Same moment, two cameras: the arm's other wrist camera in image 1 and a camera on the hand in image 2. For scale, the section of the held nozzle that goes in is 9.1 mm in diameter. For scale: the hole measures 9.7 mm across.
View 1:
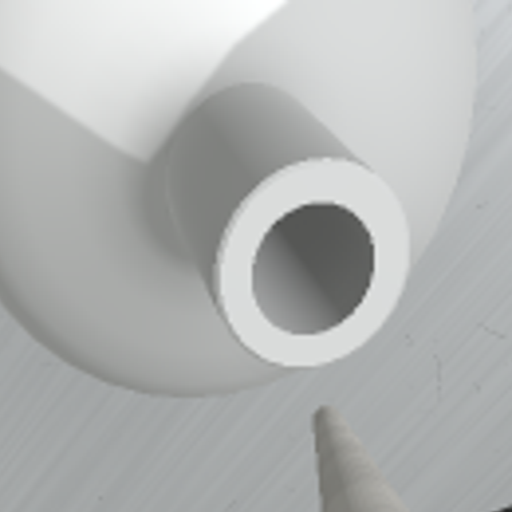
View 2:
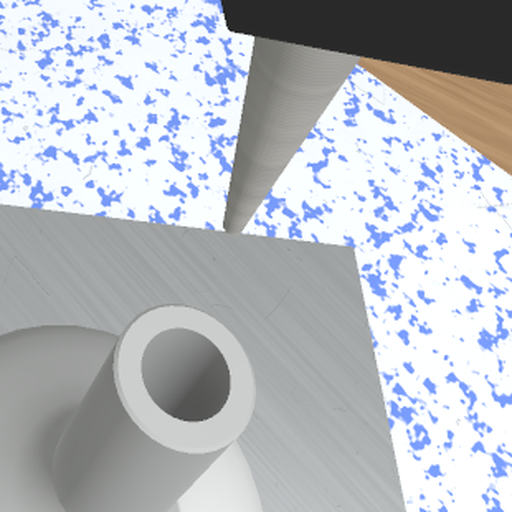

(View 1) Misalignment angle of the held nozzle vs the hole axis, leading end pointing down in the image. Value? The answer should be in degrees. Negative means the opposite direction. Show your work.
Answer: Leading end at (326, 417)
10 mm back along its center line: (353, 493)
If it were straight, that would be at (360, 476)
The difference has a component of 17.4 px down in the image
At about 16.06 px/mm, that's 17.4 / 16.06 = 1.1 mm
Its back end leans asin(1.1 / 10) = 6° that way, so its leading end points up in the image
So: -6
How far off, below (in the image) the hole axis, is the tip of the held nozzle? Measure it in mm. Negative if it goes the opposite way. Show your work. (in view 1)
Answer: Leading end at (326, 417), hole at (313, 270)
Gap along the axis ≈ 23.8 mm
Pushed straight in, it lands at (264, 311)
Its miss has a component of 40.3 px down in the image
Scale that way ≈ 13.56 px/mm
Offset = 40.3 / 13.56 = 3.0 mm
So: +3.0
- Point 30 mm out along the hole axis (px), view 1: (410, 404)
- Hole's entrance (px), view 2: (186, 373)
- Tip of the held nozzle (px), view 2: (232, 226)
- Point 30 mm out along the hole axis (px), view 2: (288, 236)
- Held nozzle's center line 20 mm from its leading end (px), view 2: (288, 88)
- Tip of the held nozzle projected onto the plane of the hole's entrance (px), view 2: (161, 334)
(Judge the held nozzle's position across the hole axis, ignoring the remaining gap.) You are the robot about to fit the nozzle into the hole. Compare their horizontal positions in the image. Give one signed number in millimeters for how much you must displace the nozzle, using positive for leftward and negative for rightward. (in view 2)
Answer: -2.3 mm
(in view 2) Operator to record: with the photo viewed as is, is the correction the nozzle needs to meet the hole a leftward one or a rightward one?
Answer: Rightward
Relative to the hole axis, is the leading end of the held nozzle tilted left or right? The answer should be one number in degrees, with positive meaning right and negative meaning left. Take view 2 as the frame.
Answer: +6
